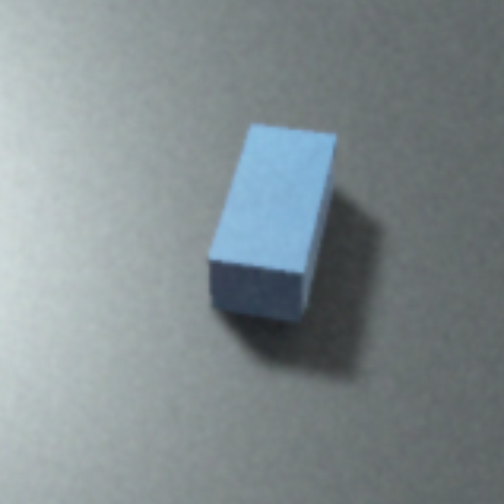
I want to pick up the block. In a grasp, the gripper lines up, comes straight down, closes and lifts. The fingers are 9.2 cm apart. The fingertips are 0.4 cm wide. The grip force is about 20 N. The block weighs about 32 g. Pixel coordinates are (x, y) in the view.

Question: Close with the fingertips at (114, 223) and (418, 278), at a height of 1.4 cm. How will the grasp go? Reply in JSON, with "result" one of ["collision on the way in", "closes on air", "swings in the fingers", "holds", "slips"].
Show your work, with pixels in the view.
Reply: Way in: clear.
The fingers overlap it by 0.7 cm from their tips.
Width at the pads: 2.6 cm
Once gripped, the pads press on it head-on.
Weight: about 32 g
Center of mass: (275, 219), 1.7 cm horizontally from the middle of where it's gripped
The pads can hold that.
Answer: {"result": "holds"}
